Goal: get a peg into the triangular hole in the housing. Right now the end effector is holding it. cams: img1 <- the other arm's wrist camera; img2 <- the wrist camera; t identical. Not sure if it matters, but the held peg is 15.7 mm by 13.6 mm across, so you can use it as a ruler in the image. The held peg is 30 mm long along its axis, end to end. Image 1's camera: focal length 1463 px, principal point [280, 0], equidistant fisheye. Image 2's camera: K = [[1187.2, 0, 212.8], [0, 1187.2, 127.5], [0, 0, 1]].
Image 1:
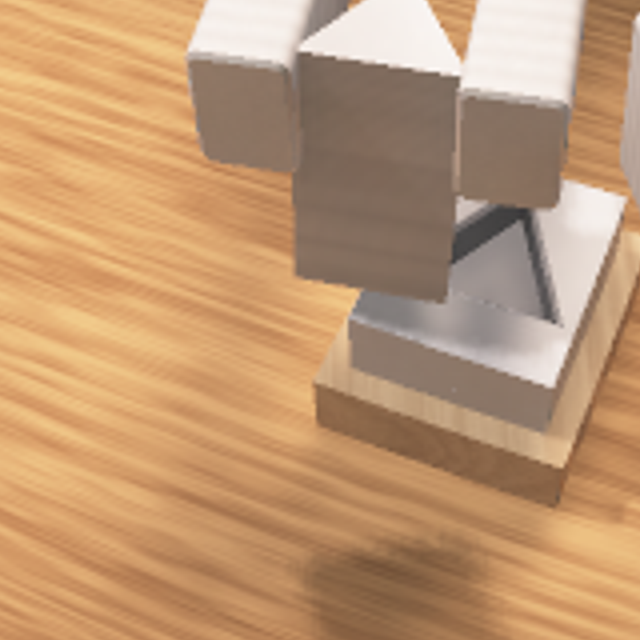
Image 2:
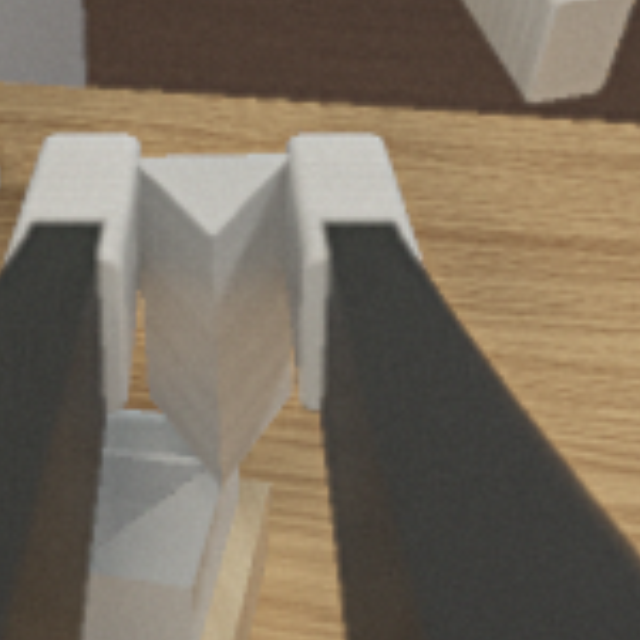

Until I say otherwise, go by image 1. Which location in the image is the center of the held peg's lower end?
[378, 258]
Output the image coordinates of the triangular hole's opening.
[492, 257]
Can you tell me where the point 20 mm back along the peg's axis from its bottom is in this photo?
[385, 116]
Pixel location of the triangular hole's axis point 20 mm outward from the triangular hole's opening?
[500, 137]
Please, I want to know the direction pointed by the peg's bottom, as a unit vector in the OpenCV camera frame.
[0.01, 0.78, 0.62]
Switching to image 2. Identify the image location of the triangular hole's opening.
[112, 483]
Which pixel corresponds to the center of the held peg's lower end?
[220, 423]
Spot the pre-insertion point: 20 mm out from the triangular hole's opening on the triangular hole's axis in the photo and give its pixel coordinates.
[106, 316]
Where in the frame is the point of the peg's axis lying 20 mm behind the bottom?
[215, 271]
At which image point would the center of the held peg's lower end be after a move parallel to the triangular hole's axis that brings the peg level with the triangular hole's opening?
[220, 453]
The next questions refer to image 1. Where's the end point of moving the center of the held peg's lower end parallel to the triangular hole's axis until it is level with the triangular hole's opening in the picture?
[379, 279]
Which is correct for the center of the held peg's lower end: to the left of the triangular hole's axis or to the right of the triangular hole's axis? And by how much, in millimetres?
Left, 11.9 mm
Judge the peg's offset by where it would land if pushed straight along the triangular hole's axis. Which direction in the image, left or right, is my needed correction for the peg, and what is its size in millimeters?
Right, 11.9 mm
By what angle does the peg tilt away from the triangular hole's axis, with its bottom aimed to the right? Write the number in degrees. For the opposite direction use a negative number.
-3
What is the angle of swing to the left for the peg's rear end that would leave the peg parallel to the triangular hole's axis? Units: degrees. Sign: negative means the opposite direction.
3
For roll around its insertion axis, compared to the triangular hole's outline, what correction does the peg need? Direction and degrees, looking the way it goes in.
Clockwise 11°
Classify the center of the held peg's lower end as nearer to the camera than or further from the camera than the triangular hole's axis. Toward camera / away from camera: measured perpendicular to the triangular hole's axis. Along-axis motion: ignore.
Nearer
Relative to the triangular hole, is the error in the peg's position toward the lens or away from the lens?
Toward the lens
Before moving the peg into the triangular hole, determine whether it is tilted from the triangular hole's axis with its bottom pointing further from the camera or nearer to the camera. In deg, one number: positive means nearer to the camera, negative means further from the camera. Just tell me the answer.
7
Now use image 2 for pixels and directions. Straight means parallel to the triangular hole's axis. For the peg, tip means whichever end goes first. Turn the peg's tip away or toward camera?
toward
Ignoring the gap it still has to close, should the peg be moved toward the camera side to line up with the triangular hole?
Yes
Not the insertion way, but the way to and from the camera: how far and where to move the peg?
4.4 mm closer to the camera
